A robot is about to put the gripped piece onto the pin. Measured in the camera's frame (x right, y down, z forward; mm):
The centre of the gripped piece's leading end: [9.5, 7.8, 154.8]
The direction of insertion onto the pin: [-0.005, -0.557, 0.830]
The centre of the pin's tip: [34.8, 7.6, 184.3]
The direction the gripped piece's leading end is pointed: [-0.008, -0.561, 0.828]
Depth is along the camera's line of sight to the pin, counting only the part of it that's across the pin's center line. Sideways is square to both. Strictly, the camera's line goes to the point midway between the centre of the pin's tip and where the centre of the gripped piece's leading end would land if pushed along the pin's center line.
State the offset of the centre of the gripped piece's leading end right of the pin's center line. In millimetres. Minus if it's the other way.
-21.3

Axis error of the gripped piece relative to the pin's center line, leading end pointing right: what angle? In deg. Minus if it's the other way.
0

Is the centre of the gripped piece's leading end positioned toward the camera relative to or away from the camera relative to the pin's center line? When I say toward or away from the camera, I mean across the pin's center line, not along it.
toward
